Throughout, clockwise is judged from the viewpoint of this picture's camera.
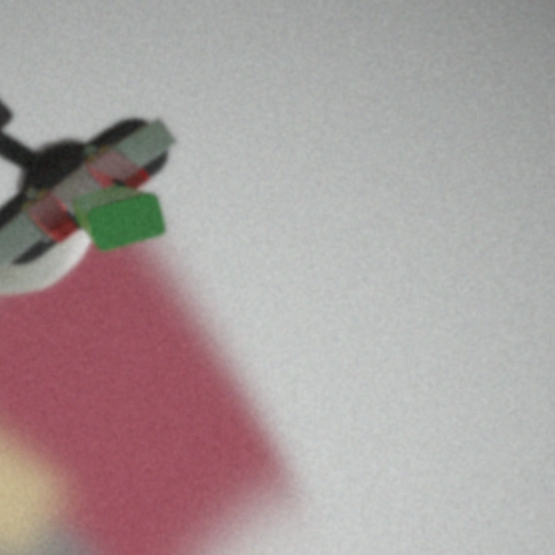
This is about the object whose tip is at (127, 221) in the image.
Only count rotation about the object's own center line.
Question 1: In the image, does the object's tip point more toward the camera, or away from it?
Toward

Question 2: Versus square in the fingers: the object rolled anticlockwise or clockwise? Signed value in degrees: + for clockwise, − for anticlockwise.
20

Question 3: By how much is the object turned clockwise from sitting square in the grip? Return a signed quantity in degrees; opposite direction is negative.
20
